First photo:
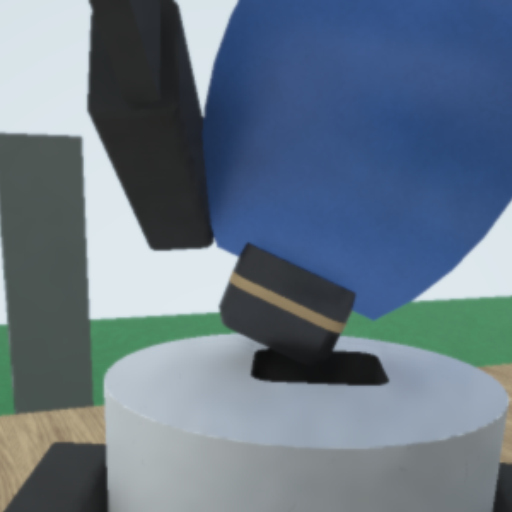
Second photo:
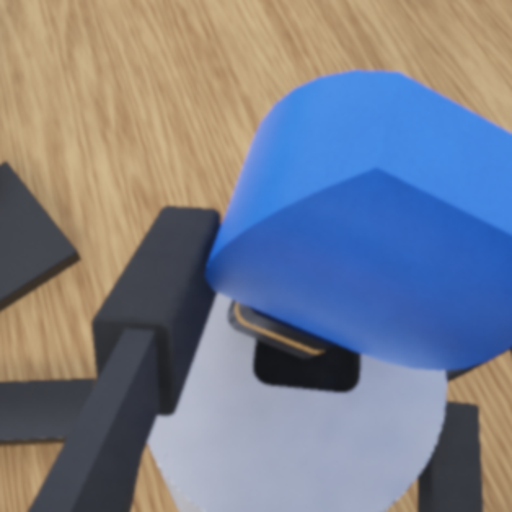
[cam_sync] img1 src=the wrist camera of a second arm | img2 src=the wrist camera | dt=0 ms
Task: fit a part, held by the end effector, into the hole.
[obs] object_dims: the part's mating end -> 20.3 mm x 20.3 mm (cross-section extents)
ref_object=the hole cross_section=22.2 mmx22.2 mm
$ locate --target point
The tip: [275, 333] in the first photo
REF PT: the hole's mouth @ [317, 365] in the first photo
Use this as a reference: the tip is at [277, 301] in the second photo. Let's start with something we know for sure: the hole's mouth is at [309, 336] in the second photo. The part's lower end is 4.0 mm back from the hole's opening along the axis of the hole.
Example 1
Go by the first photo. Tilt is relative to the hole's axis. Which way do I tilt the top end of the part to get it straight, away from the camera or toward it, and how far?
Away from the camera, 5 degrees

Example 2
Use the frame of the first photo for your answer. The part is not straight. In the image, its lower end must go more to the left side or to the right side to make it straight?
right

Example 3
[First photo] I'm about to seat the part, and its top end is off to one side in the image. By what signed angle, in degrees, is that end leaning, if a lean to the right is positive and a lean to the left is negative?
21°

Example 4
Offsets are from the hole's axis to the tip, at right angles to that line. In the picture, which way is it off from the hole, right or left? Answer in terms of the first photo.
left

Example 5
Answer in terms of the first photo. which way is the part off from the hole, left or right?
left

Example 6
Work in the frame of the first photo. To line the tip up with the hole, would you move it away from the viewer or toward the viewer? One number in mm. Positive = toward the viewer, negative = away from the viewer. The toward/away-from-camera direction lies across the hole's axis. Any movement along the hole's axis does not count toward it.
+5

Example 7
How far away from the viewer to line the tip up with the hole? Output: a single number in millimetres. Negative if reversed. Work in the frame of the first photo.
-5

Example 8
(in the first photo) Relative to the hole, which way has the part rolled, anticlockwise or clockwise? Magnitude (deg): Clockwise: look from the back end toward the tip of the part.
9° clockwise

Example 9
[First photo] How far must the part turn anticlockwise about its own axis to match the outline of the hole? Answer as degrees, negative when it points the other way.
+9

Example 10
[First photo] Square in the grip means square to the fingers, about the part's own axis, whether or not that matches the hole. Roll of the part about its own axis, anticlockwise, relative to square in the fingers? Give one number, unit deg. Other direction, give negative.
-10
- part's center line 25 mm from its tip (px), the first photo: [337, 197]
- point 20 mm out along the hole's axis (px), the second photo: [317, 296]
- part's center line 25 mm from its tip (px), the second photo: [331, 263]
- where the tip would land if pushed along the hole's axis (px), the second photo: [276, 309]
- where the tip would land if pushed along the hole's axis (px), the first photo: [274, 355]

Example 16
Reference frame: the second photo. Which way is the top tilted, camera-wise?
Toward the camera.

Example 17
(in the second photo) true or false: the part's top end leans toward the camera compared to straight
true

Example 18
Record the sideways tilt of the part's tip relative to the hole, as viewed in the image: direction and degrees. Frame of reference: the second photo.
Left, 21°

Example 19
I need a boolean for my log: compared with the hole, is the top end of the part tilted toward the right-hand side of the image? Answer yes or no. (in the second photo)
yes

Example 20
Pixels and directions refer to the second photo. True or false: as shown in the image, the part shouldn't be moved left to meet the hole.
True
